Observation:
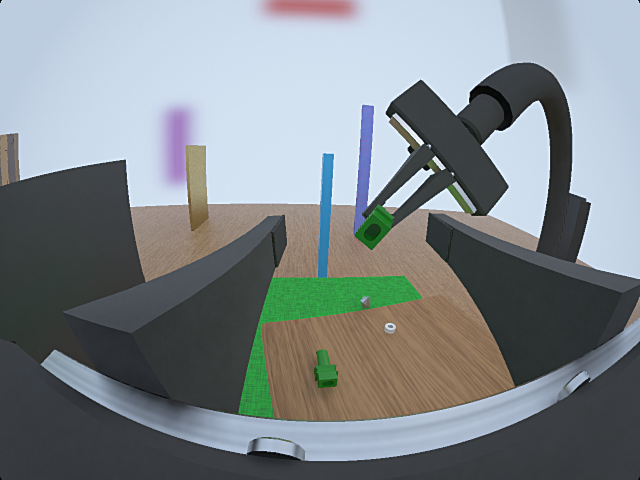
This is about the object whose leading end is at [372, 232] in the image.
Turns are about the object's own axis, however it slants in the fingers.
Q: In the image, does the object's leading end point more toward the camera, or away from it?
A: toward
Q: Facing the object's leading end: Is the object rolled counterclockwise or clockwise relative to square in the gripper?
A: counterclockwise
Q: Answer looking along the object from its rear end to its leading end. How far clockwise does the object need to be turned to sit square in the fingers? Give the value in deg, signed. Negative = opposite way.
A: -9
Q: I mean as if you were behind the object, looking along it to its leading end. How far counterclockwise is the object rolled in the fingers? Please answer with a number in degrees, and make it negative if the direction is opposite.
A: -9
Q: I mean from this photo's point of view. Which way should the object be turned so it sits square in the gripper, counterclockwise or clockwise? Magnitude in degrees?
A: clockwise, 9 degrees
